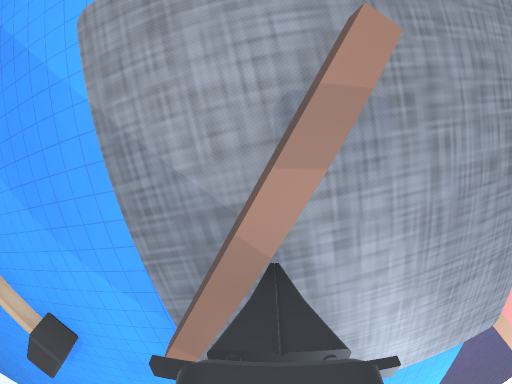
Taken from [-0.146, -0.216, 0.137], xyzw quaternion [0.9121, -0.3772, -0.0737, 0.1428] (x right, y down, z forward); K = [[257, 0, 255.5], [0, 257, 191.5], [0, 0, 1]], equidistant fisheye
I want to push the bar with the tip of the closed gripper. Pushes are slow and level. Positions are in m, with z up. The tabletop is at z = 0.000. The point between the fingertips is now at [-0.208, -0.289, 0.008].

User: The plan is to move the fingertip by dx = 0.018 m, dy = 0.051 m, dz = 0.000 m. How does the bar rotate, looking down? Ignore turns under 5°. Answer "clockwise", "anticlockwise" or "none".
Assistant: none

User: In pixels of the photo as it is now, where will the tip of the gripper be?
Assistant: [233, 199]
